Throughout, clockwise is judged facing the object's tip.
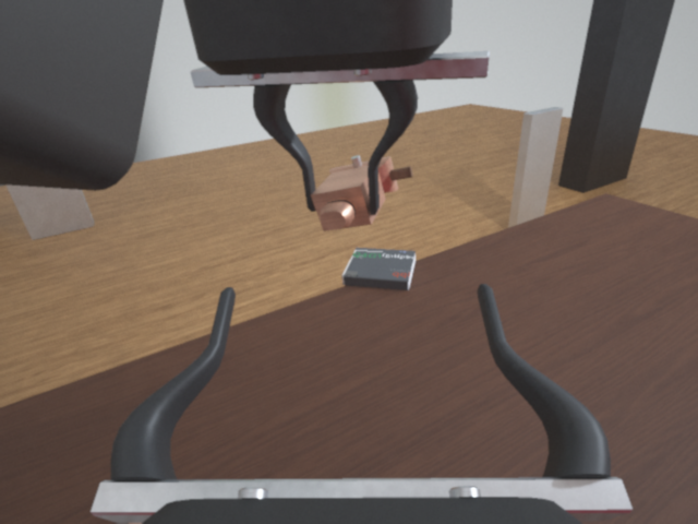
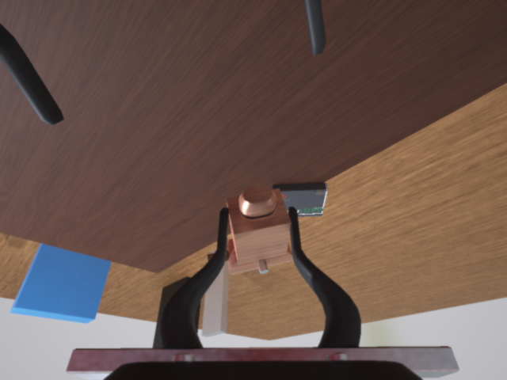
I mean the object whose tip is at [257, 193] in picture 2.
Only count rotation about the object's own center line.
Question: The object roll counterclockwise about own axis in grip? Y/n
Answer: Yes
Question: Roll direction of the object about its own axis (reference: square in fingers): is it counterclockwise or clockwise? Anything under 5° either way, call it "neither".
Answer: Counterclockwise
